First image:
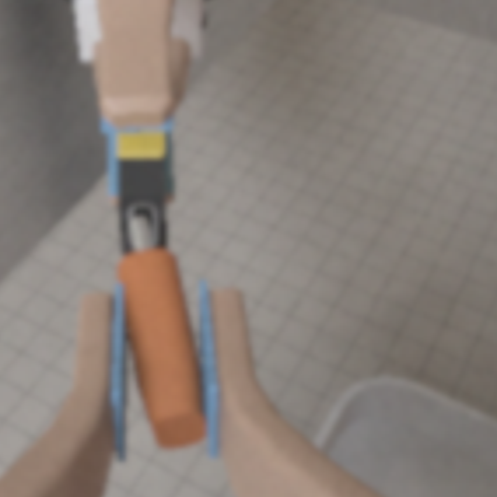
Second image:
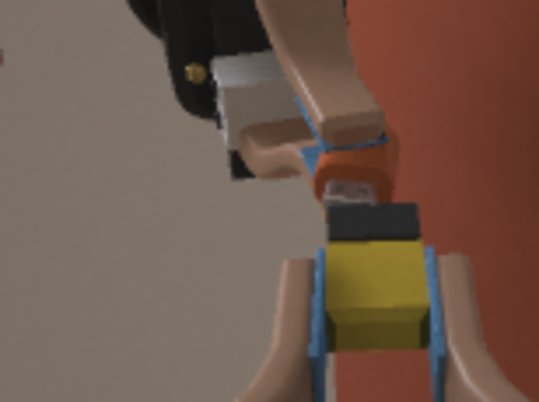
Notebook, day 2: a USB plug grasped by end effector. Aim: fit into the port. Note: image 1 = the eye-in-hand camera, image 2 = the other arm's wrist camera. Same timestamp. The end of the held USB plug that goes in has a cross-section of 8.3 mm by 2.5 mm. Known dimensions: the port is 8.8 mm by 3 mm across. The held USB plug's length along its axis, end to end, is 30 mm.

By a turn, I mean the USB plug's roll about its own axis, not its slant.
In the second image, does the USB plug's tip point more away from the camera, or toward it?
toward
